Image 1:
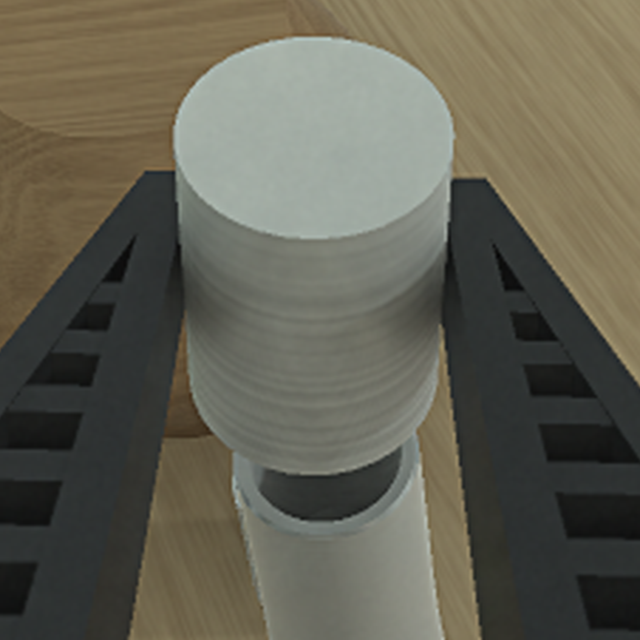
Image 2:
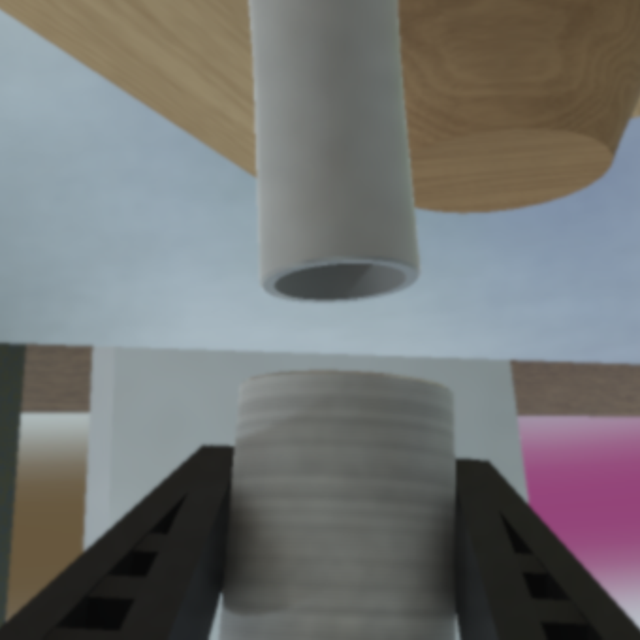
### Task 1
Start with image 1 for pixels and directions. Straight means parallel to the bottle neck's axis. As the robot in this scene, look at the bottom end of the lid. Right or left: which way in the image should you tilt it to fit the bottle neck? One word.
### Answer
right

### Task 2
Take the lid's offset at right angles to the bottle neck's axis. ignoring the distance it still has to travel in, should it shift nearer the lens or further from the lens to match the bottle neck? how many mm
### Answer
nearer the lens, 1.0 mm
